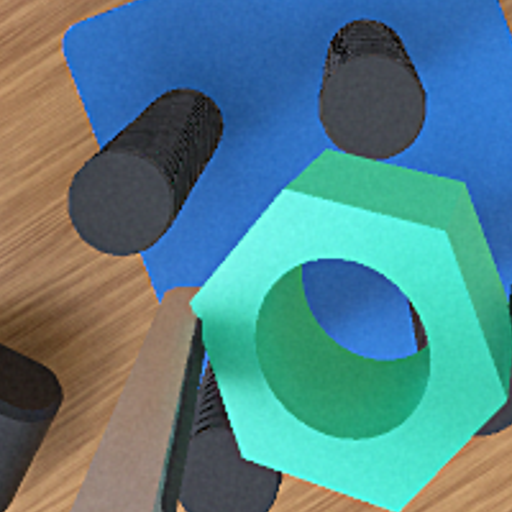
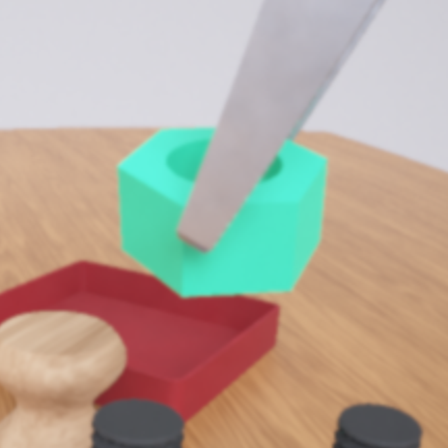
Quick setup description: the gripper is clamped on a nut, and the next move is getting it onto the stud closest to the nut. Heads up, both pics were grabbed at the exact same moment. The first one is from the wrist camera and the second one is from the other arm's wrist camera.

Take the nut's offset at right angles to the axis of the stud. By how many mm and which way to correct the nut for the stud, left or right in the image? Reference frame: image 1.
2.9 mm right

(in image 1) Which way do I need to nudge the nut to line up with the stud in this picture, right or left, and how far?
Right, 2.9 mm

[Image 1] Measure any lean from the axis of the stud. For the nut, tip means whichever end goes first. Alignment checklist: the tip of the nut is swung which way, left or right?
right

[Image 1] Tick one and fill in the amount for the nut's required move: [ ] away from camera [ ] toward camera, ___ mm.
Toward camera, 17.0 mm

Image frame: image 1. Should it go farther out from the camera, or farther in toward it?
Farther in toward the camera, 17.0 mm.

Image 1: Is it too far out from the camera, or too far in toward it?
Too far out from the camera, 17.0 mm.
